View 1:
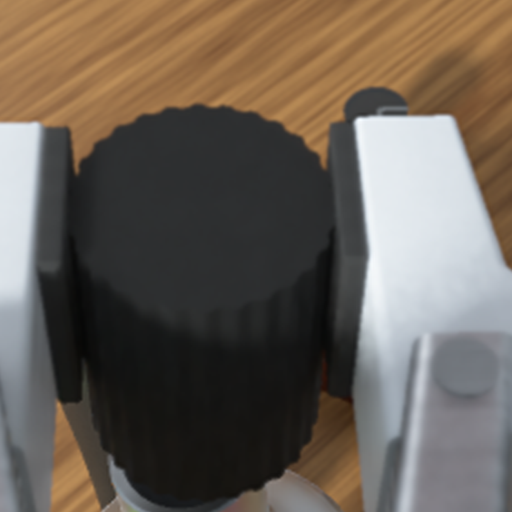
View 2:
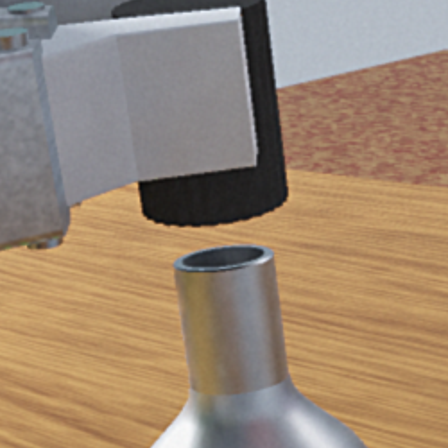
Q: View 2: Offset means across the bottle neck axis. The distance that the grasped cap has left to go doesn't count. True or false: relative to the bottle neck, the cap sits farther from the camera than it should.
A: False
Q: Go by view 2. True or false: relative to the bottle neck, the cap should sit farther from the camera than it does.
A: True
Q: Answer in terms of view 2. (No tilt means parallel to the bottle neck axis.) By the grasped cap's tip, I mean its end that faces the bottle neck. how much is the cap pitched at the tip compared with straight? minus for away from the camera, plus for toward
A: -5.5°
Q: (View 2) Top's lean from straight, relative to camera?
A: 5.5° toward the camera.
